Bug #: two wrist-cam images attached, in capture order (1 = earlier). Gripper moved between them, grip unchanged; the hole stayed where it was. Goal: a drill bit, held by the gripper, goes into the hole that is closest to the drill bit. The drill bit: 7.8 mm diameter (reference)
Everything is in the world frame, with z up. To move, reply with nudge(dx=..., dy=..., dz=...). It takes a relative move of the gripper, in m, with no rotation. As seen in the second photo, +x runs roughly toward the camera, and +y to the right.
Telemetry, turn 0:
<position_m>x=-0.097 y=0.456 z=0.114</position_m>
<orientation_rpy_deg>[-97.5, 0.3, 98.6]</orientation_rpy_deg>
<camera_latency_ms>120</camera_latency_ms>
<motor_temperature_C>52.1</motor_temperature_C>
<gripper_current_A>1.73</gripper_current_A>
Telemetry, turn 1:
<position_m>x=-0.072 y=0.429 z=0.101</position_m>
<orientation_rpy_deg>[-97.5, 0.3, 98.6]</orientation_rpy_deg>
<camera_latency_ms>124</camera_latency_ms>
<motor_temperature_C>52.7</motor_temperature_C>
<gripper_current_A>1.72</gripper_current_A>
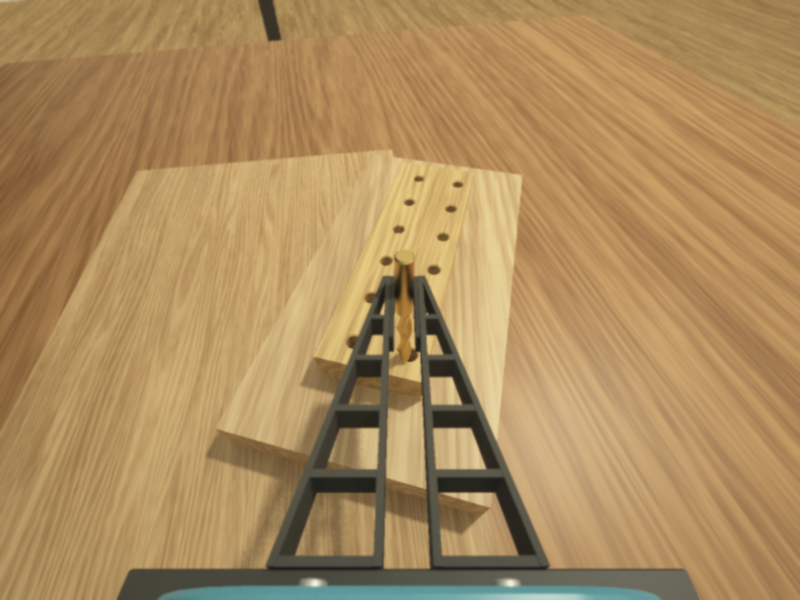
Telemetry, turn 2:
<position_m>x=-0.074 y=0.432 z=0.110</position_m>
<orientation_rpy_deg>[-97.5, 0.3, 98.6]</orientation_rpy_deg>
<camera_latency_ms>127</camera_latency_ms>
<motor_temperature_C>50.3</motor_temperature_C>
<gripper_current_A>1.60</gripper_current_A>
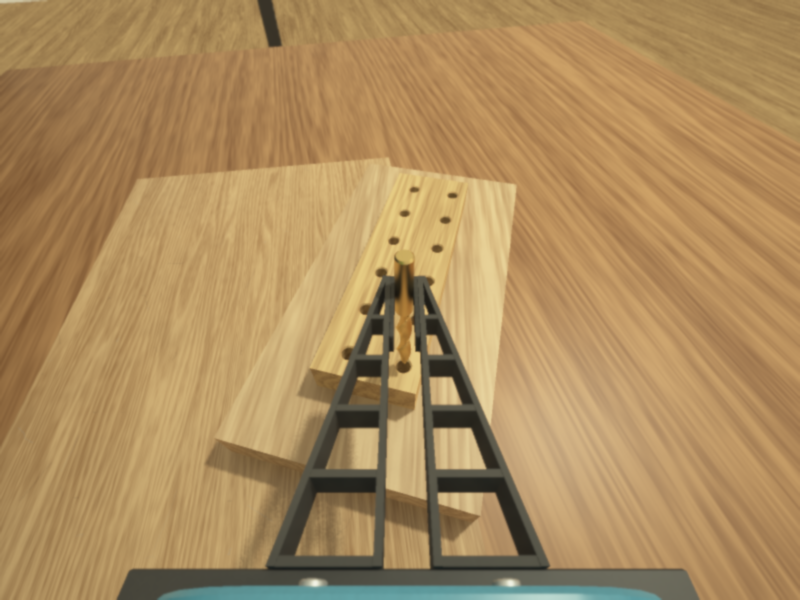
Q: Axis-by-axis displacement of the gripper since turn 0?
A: x=0.023 y=-0.024 z=-0.004

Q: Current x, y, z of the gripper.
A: x=-0.074 y=0.432 z=0.110

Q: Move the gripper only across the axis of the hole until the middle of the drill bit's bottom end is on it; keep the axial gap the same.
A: nudge(dx=0.000, dy=0.000, dz=0.000)
